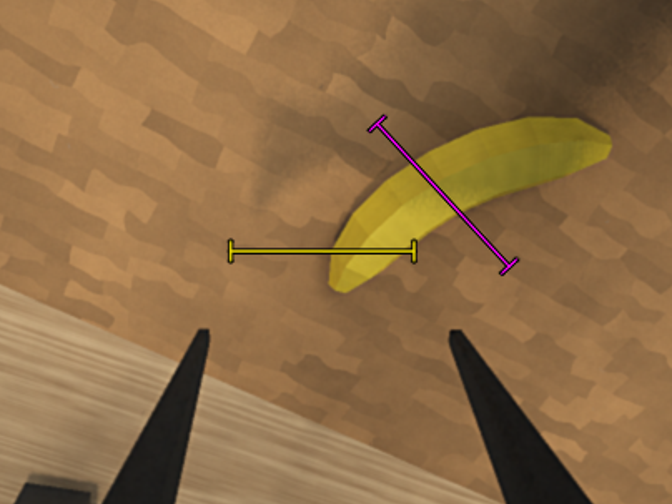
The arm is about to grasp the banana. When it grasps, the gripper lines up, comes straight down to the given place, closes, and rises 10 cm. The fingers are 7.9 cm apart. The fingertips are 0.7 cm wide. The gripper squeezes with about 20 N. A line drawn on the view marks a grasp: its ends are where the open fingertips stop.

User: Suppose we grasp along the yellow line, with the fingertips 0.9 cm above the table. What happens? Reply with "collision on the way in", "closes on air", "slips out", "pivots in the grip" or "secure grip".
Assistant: slips out
